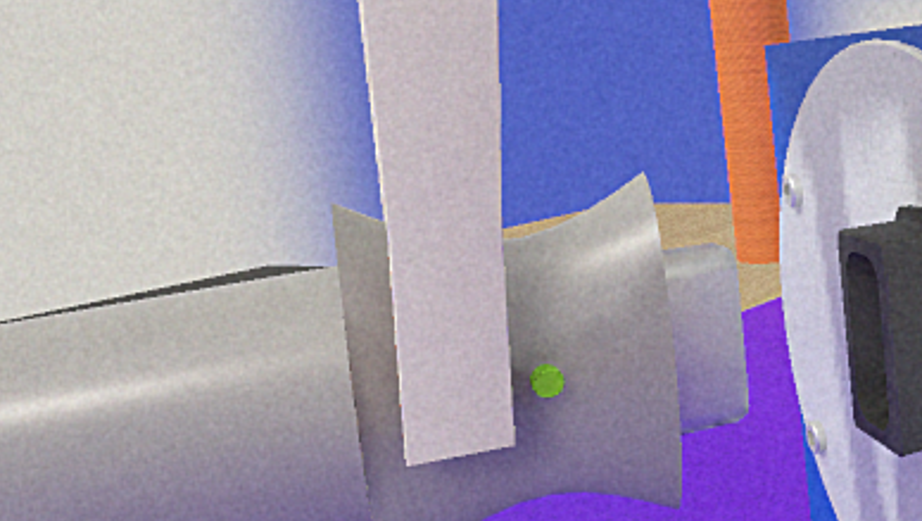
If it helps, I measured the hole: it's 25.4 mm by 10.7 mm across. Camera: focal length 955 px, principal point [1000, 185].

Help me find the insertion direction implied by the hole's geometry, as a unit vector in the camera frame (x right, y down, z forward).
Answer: [0.84, -0.13, 0.53]
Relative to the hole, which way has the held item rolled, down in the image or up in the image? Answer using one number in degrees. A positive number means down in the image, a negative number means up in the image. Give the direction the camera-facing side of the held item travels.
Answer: -1
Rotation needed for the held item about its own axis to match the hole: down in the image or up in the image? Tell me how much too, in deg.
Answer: down, 1°
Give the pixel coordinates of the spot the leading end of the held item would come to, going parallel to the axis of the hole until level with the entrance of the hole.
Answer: [850, 305]
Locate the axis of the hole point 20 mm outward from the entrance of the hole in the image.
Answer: [728, 373]
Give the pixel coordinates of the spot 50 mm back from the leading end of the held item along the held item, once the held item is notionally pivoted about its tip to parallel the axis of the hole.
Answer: [279, 426]
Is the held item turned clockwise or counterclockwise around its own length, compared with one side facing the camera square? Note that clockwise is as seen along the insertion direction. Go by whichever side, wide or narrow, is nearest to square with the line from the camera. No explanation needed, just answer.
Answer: clockwise
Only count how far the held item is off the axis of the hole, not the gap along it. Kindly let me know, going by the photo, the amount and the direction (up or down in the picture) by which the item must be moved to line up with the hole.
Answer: Down, 5 mm
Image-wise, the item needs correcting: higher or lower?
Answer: Lower
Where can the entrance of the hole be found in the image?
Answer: [867, 340]
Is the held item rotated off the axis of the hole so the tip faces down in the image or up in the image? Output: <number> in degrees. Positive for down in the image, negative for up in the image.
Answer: 1
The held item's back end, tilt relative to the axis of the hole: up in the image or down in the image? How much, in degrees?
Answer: up, 1°
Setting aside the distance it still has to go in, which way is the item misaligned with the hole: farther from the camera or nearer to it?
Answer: Farther
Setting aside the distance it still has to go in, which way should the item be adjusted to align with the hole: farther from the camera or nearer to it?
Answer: Nearer
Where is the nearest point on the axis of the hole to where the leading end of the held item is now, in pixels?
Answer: [747, 369]
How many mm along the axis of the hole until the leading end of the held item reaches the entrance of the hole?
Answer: 17 mm
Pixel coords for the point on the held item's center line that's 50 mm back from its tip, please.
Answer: [278, 417]
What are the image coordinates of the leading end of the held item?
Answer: [732, 330]
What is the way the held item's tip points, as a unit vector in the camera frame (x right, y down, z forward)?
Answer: [0.84, -0.11, 0.54]
